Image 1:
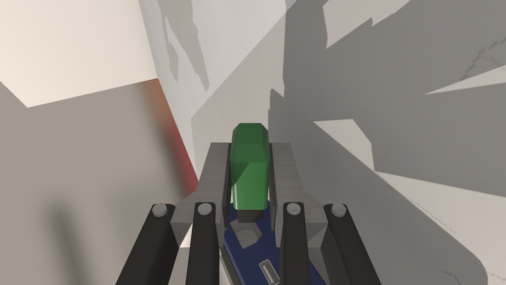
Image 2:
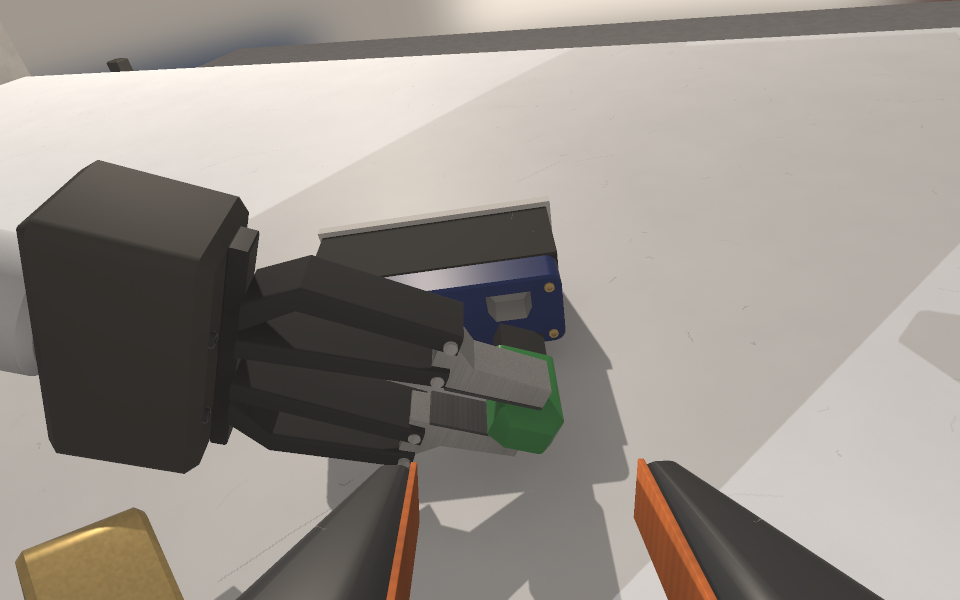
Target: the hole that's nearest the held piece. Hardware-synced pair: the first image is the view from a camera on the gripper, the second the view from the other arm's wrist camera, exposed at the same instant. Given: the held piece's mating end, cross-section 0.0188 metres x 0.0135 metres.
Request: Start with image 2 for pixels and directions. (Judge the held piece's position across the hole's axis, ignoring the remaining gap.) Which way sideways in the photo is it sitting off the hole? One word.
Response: right
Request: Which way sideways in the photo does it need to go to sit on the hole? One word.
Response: left
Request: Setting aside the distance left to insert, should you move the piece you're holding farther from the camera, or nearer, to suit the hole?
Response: Nearer
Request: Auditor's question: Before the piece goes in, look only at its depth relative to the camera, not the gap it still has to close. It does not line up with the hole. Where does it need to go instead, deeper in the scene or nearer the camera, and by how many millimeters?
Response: Nearer the camera, 4 mm
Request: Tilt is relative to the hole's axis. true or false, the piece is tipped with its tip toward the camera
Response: true
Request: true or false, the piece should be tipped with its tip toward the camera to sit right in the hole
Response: false
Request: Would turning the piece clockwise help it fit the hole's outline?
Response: No.
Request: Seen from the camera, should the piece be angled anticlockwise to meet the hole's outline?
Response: Yes
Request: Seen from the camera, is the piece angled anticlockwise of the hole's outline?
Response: No
